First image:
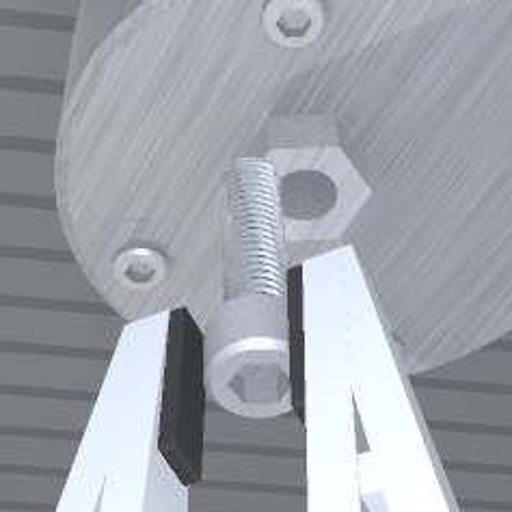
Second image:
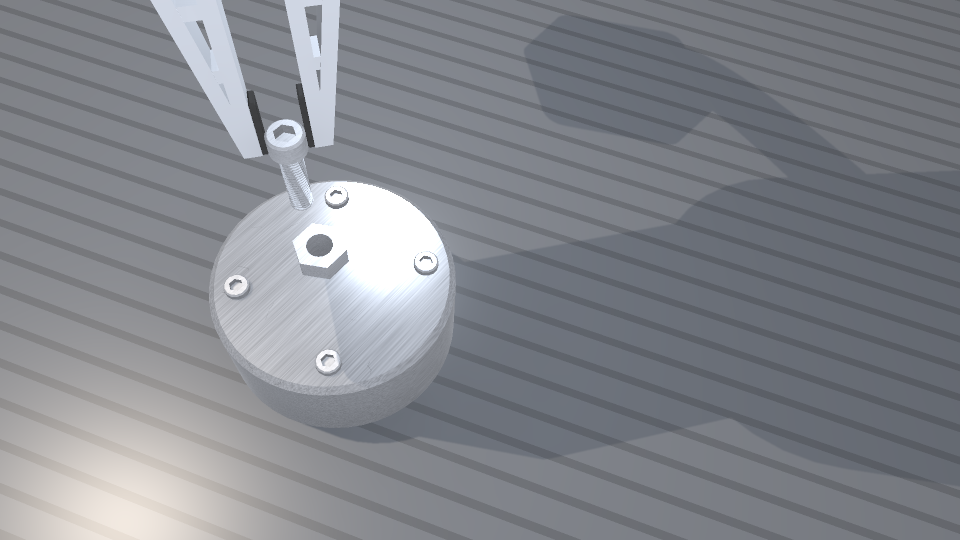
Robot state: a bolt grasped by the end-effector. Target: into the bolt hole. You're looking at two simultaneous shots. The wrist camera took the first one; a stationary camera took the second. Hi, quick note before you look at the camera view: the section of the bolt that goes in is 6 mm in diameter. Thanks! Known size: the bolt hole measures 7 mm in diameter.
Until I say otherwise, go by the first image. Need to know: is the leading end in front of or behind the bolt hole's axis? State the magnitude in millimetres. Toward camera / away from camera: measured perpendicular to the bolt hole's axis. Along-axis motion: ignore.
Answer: In front, 8.2 mm

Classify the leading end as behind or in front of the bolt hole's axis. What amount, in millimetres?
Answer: In front, 8.2 mm

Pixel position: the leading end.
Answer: (250, 179)

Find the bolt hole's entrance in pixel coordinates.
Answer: (305, 195)

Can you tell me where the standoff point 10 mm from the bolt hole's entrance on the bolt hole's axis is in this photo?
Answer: (311, 256)

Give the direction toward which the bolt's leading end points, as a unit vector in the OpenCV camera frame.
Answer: [-0.02, -0.61, 0.79]

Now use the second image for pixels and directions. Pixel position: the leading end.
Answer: (301, 201)

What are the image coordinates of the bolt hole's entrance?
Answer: (319, 245)

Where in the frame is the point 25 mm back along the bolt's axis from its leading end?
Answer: (286, 140)

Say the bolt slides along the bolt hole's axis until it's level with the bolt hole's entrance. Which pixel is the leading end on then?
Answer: (305, 216)

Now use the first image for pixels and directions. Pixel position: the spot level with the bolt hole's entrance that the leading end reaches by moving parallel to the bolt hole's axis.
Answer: (248, 137)

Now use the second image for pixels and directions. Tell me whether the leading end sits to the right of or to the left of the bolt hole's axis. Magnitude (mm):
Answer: Left, 1.7 mm

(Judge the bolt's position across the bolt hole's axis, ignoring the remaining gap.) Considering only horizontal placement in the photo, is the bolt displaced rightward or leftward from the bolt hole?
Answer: It's displaced leftward.
